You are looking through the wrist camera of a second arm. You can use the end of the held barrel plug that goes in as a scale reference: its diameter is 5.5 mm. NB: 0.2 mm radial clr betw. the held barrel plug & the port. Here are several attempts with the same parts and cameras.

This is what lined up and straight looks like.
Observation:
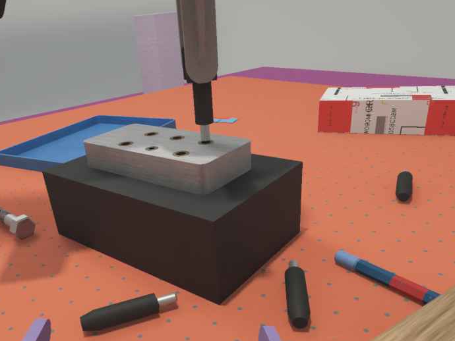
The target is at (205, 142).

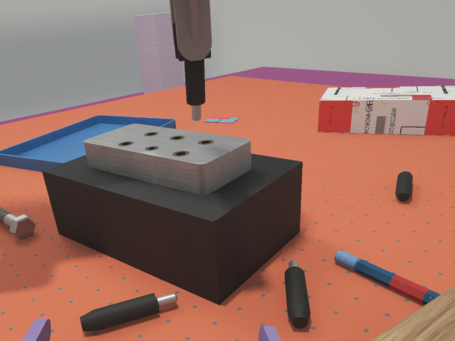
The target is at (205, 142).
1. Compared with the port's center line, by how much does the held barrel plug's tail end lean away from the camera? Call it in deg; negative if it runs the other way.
-12

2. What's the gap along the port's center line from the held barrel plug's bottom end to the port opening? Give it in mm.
14.1 mm

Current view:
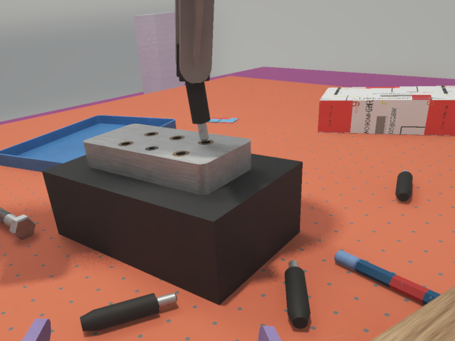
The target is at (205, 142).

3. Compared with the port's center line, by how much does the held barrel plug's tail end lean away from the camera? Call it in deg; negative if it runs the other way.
2

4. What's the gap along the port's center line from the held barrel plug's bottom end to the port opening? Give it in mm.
1.9 mm

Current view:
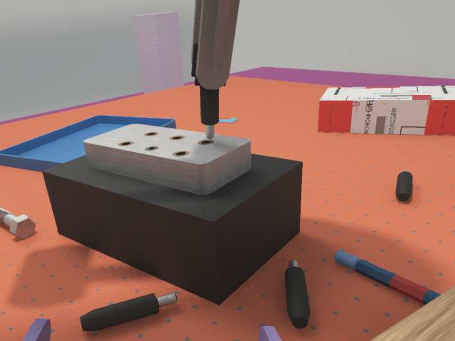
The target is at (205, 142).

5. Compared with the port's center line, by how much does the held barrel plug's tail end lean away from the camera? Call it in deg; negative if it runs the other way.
-14

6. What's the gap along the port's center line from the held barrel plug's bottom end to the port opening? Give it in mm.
1.9 mm

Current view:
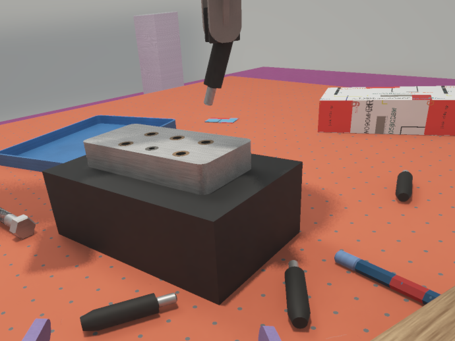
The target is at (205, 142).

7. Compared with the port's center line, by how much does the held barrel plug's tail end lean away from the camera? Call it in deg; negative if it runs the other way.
1

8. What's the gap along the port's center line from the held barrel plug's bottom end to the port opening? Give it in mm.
20.5 mm

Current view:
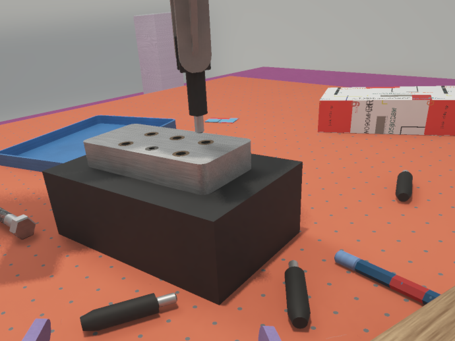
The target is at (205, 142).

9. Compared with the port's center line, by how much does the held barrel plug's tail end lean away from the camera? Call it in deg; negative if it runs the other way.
0

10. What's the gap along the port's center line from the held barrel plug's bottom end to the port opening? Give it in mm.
6.6 mm

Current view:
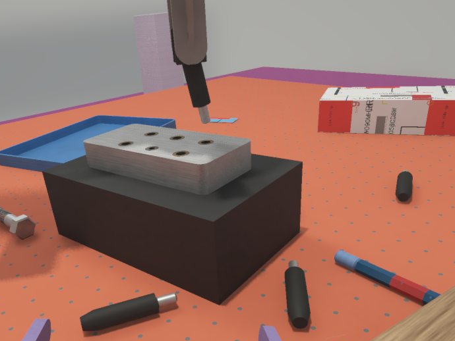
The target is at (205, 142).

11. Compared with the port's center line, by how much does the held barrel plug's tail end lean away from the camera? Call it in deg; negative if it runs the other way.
-1

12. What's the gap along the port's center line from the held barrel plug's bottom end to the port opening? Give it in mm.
11.1 mm

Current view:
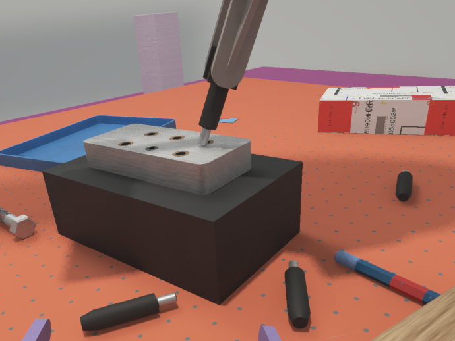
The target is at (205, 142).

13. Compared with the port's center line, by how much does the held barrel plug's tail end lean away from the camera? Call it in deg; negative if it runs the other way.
2

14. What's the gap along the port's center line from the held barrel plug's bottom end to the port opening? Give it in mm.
0.8 mm
